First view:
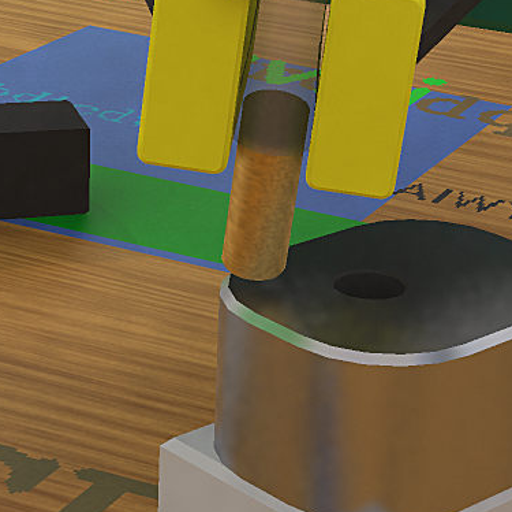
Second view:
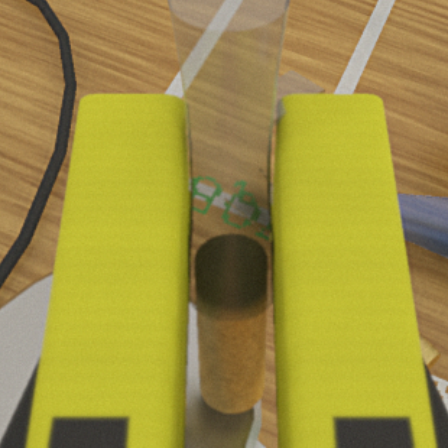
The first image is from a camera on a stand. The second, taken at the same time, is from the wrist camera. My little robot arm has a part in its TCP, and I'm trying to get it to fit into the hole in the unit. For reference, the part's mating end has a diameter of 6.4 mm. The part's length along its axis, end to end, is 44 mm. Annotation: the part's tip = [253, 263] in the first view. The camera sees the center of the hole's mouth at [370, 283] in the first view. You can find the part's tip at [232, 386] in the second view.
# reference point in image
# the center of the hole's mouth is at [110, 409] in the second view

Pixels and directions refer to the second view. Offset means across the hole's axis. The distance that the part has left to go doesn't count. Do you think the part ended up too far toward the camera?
No

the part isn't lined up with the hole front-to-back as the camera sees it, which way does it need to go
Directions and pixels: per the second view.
forward, toward the camera

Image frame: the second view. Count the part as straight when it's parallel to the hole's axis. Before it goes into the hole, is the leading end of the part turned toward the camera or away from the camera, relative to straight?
toward

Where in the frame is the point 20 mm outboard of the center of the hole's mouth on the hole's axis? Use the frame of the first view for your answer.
[382, 94]

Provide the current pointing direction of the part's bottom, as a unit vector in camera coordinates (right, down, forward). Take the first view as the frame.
[-0.18, 0.84, 0.51]

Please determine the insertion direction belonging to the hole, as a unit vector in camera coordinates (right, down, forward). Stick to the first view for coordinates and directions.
[-0.08, 0.93, 0.35]

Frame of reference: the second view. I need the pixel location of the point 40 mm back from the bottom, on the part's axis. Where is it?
[229, 48]

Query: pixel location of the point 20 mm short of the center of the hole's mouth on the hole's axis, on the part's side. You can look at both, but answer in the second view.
[109, 307]

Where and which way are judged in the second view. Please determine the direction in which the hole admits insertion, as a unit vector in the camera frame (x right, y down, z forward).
[-0.09, 0.66, 0.75]

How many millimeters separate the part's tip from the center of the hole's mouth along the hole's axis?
2.3 mm

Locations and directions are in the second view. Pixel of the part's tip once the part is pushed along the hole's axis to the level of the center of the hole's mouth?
[230, 396]

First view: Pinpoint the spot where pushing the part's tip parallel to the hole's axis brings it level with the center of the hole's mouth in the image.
[252, 284]

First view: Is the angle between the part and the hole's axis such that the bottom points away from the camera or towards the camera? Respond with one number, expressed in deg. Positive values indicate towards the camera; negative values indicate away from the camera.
-10.8

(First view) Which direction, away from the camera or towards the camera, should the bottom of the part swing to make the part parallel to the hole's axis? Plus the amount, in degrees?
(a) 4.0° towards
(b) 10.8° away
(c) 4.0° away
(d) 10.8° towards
d
